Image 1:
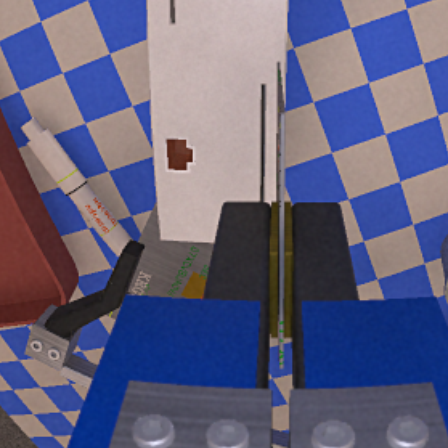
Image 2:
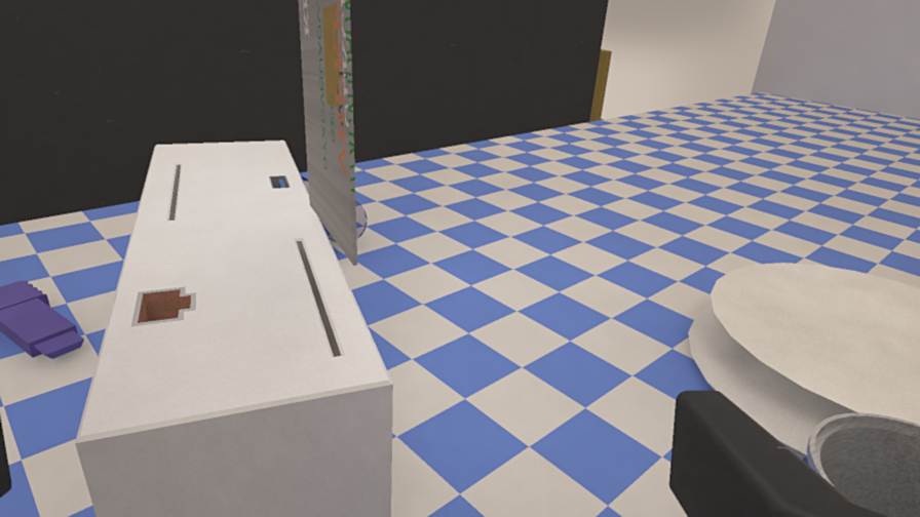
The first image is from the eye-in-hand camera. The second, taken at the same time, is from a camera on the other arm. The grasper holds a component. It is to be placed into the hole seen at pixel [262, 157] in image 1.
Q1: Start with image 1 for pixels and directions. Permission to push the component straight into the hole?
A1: Not yet. Tilt the component's rear end 8° farther from the camera, pivoting on its leading end. Shift the component 4.9 mm left and 10.4 mm farther from the camera. Then slide it straight in.
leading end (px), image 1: (277, 141)
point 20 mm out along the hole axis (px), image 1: (260, 182)
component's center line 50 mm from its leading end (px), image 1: (279, 191)
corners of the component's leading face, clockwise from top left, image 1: (276, 65), (279, 65), (278, 211), (276, 211)
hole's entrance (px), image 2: (314, 286)
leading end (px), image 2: (329, 230)
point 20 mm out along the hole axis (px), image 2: (310, 203)
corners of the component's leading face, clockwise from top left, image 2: (310, 206), (313, 206), (356, 263), (351, 263)
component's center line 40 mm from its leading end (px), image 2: (321, 50)
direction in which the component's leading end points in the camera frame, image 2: [-0.03, 0.95, 0.31]
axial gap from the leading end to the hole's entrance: 9.0 mm
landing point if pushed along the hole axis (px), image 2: (330, 264)
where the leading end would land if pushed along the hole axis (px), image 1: (278, 131)
